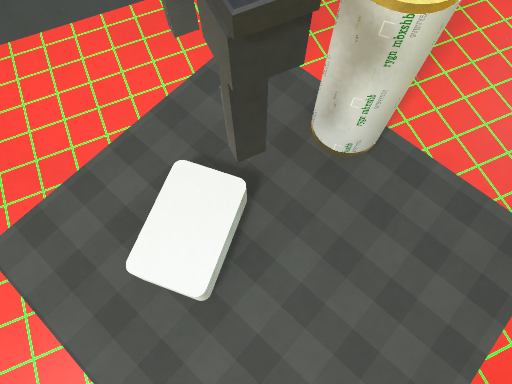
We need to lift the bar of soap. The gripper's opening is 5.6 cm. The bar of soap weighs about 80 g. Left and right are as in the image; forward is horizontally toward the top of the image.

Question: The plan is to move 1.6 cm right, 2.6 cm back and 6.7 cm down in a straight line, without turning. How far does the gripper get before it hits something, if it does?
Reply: All the way
